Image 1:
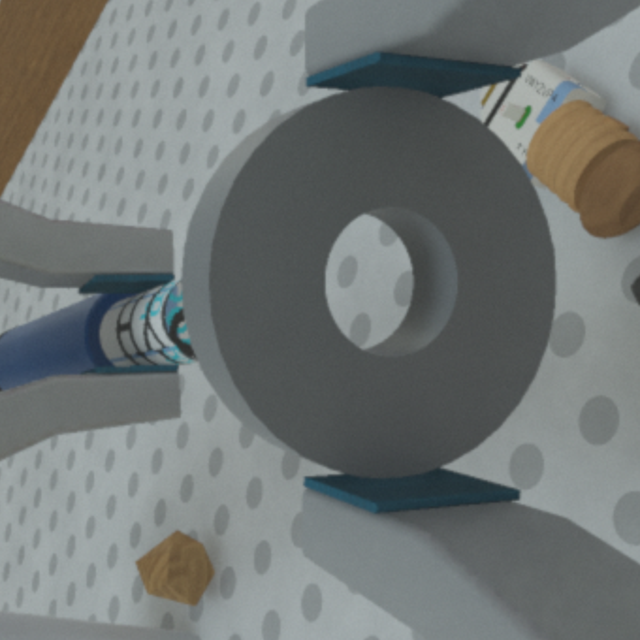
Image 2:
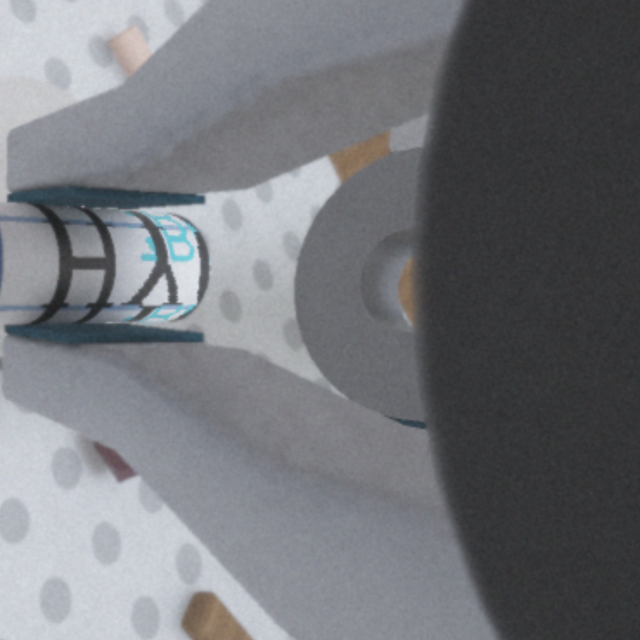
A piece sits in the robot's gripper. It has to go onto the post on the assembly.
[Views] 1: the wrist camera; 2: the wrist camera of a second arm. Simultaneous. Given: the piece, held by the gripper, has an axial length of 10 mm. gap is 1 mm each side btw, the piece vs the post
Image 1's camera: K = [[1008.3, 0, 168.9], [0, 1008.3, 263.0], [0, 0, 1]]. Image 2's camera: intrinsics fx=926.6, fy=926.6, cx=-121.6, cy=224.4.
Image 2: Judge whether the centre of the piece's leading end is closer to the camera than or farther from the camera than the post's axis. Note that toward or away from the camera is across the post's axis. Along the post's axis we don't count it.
Closer

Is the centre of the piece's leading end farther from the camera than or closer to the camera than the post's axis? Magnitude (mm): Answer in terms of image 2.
Closer, 3.3 mm

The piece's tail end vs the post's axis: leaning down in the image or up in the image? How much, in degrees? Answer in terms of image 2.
Down, 8°

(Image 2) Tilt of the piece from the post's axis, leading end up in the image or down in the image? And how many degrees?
Up, 8°

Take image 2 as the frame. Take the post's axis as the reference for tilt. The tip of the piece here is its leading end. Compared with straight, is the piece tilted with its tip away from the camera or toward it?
It's tilted with its tip away from the camera.

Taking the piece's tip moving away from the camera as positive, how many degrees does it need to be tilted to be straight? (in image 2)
-4°

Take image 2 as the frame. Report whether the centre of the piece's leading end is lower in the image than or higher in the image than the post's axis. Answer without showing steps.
Lower

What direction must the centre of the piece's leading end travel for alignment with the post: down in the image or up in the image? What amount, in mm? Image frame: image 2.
Up, 1.1 mm
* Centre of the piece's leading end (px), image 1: [352, 281]
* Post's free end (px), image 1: [206, 316]
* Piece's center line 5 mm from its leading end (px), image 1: [371, 281]
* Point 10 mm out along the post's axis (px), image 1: [230, 310]
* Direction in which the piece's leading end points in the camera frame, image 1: [-0.30, 0.01, 0.95]
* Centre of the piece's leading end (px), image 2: [407, 280]
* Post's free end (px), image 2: [166, 267]
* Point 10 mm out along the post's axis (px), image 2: [214, 268]
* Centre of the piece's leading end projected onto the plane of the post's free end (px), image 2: [184, 275]
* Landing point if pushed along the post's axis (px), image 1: [189, 323]

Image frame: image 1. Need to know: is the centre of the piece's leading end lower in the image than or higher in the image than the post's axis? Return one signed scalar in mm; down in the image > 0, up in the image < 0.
0.3
